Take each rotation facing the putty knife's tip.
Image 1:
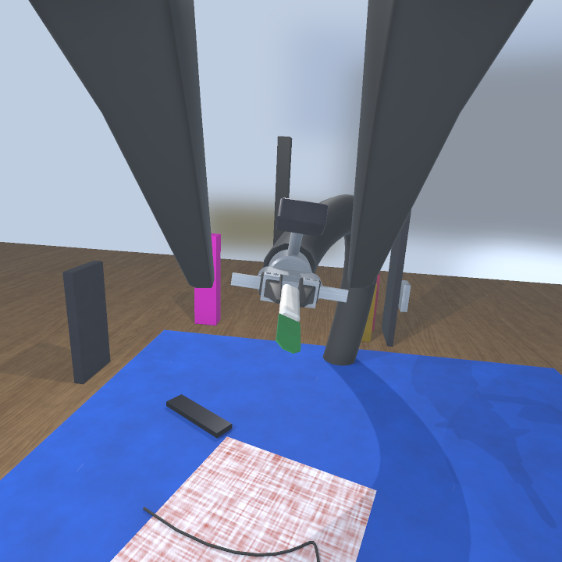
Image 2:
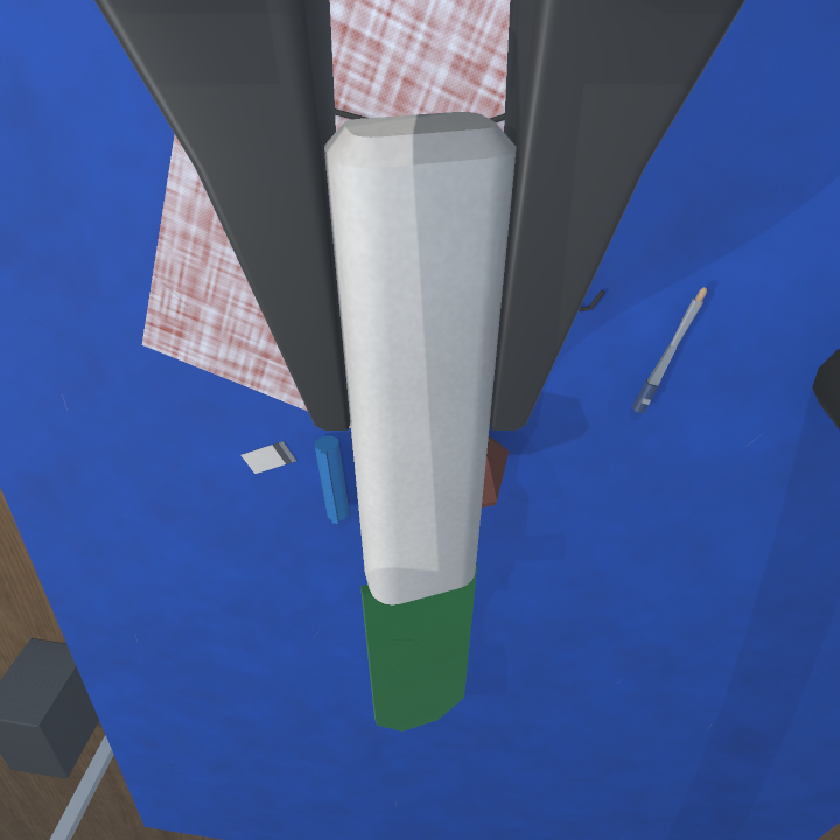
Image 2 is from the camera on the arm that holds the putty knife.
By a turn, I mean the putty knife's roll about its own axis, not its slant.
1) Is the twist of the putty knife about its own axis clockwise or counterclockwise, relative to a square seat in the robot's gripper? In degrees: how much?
17.2° clockwise

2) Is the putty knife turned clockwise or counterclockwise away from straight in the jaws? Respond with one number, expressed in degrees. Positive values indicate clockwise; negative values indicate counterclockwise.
17.2
